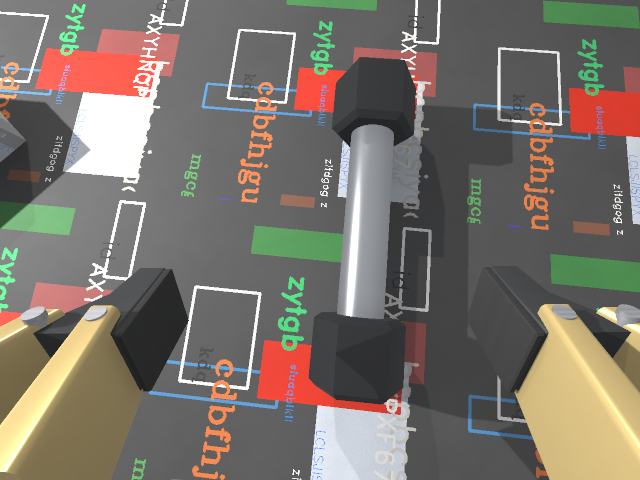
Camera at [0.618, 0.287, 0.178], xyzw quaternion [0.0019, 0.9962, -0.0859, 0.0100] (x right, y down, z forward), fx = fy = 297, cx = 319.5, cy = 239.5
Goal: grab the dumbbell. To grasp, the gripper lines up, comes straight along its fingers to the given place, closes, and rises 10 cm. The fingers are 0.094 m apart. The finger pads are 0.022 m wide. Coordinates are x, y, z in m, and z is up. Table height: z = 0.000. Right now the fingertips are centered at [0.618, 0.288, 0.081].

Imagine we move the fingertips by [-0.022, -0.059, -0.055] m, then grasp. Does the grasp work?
Yes.
